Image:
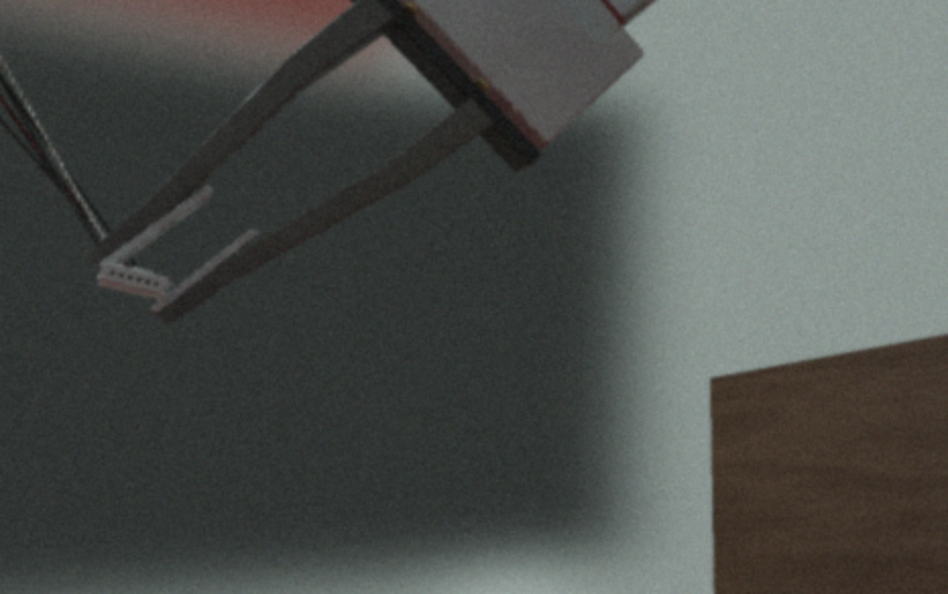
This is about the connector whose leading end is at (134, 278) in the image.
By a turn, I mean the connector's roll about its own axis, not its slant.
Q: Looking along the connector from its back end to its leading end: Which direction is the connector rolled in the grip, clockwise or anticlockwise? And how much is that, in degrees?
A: Clockwise, 26 degrees
